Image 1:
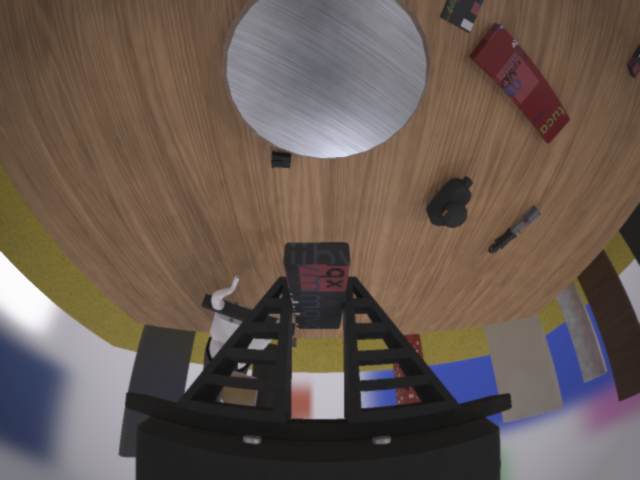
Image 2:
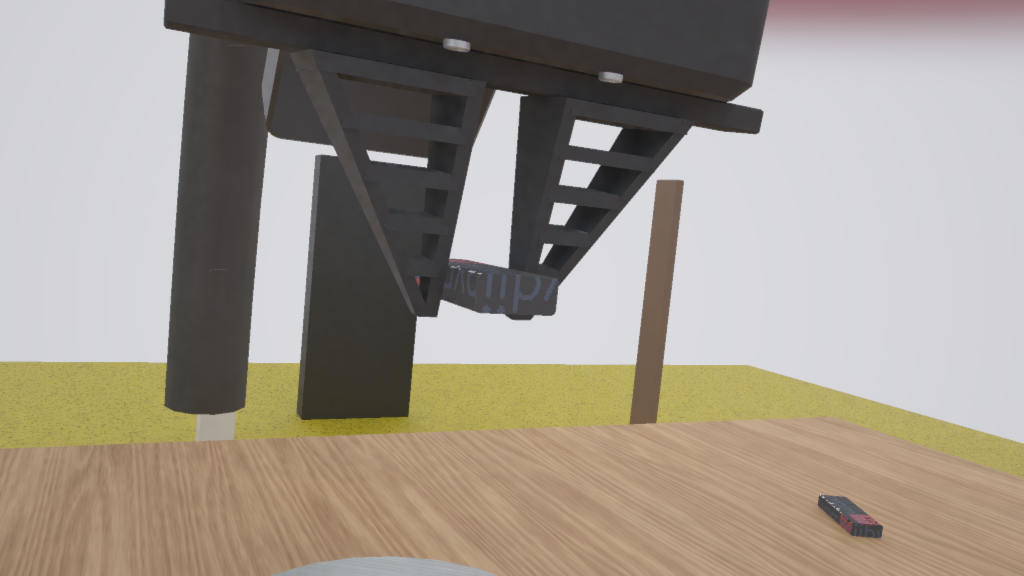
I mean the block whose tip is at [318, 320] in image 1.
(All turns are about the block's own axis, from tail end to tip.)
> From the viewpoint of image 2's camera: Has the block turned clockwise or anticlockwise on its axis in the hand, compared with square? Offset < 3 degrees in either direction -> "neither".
neither
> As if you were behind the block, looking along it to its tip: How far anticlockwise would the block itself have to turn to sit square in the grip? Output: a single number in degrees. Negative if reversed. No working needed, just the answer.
0
